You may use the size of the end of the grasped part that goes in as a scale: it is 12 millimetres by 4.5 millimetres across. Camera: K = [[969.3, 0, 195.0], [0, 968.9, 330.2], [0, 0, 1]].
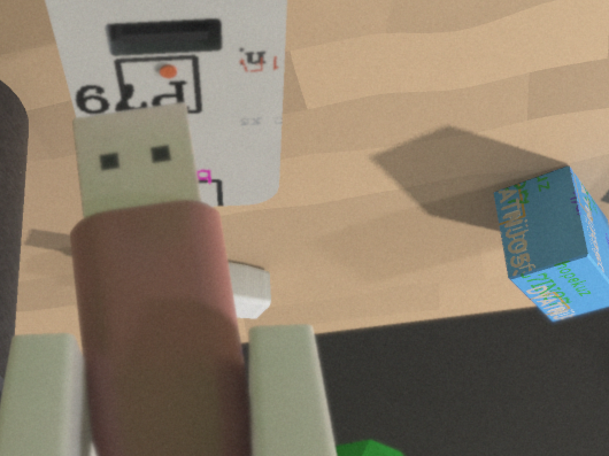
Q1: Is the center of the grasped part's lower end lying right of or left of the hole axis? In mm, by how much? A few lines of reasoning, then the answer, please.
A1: Tip at [130, 119], hole at [164, 37]
Gap along the axis ≈ 10.9 mm
Pushed straight in, it lands at [132, 39]
Its miss has a component of 32.4 px left
Scale that way ≈ 9.05 px/mm
Offset = 32.4 / 9.05 = 3.6 mm
=> left, 3.6 mm
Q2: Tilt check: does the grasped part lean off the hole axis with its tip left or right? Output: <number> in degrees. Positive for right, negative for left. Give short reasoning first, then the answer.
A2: Tip at [130, 119]
30 mm back along its center line: [167, 392]
If it were straight, that would be at [126, 382]
The difference has a component of 40.9 px right
At about 10.55 px/mm, that's 40.9 / 10.55 = 3.9 mm
Its tail end leans asin(3.9 / 30) = 7° that way, so its tip points left
=> -7
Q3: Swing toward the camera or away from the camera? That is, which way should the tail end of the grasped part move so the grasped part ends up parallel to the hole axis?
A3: toward
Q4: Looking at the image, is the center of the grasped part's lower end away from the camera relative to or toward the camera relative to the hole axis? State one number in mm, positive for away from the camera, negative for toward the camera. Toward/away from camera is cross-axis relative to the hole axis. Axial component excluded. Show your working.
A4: Tip at [130, 119], hole at [164, 37]
Gap along the axis ≈ 10.9 mm
Pushed straight in, it lands at [132, 39]
Its miss has a component of 3.1 px away from the camera
Scale that way ≈ 6.28 px/mm
Offset = 3.1 / 6.28 = 0.5 mm
=> 0.5
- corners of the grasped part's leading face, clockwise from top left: [71, 117], [185, 100], [187, 122], [78, 138]
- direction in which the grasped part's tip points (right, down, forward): [-0.14, -0.94, 0.30]
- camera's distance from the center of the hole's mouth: 11.2 cm
